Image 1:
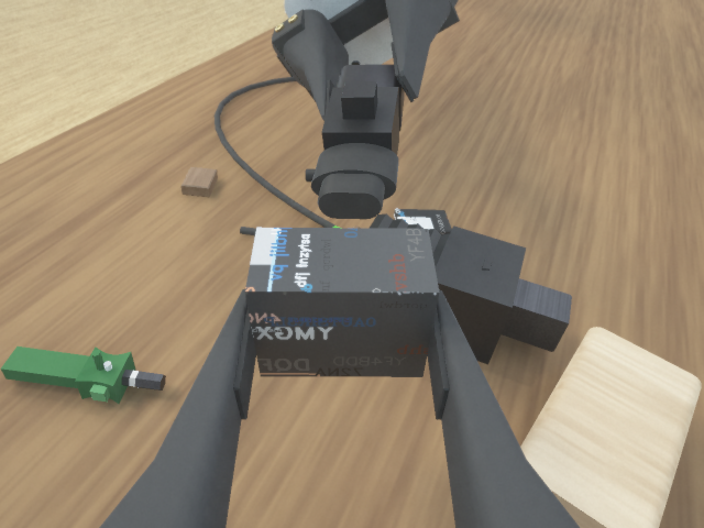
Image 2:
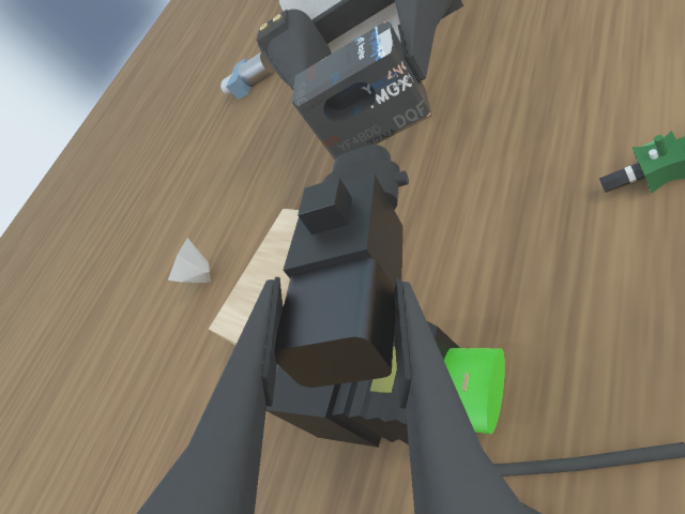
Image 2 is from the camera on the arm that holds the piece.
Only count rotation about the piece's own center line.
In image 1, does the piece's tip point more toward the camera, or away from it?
Toward
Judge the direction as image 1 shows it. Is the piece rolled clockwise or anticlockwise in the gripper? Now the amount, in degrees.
27 deg clockwise
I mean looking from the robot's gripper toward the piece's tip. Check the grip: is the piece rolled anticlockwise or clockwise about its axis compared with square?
Anticlockwise
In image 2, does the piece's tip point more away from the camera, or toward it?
Away
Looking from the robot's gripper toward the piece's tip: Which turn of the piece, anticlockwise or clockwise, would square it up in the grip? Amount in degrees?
27 deg clockwise
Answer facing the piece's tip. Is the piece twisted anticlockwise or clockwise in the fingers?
Clockwise
